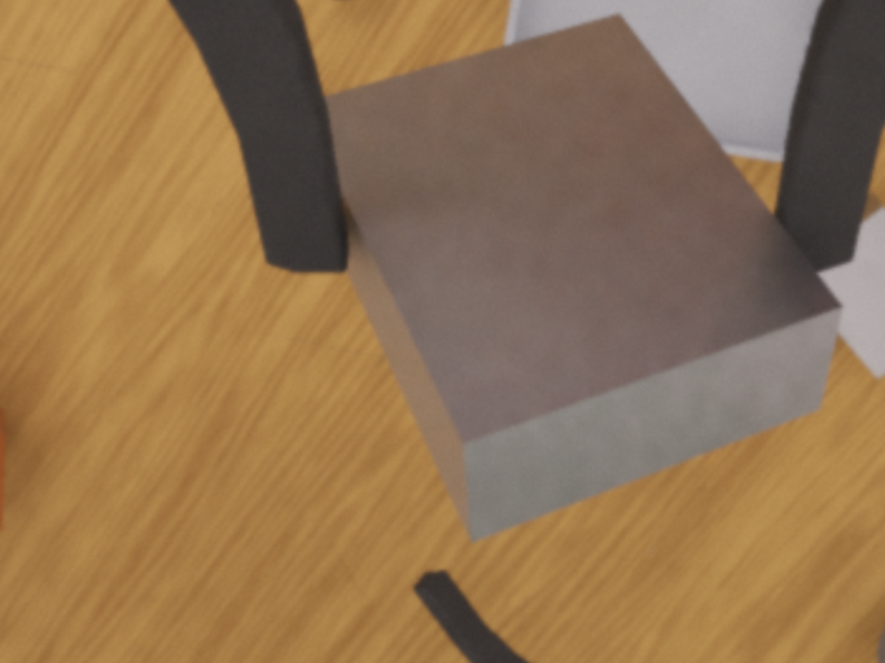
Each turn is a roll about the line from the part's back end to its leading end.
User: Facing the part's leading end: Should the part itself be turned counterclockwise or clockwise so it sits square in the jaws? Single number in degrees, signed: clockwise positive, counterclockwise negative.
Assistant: -23.7
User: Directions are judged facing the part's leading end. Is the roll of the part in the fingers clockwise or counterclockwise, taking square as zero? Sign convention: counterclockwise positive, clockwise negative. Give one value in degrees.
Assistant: -23.7
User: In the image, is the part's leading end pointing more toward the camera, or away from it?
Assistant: away
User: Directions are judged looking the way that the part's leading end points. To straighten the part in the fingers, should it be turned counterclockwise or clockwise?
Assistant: clockwise
